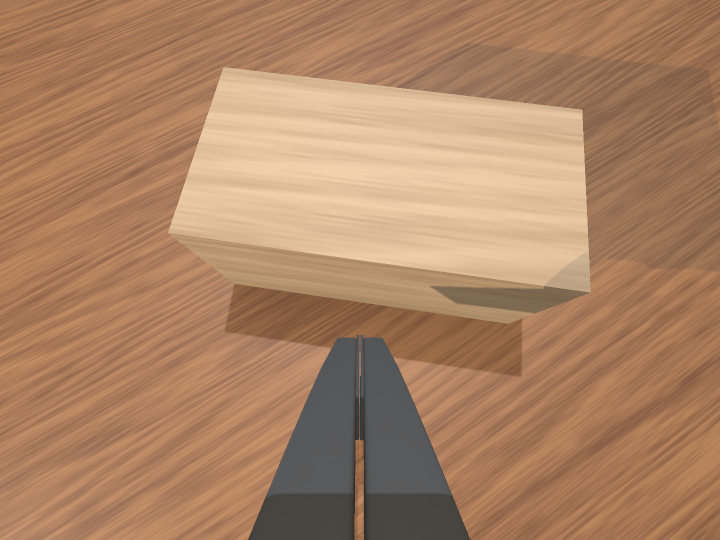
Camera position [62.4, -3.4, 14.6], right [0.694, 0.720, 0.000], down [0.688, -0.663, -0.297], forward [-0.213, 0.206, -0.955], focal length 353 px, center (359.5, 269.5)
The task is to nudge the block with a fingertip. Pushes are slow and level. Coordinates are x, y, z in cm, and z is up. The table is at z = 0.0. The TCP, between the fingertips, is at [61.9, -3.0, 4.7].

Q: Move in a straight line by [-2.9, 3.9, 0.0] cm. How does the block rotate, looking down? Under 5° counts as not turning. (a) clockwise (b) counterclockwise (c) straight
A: c
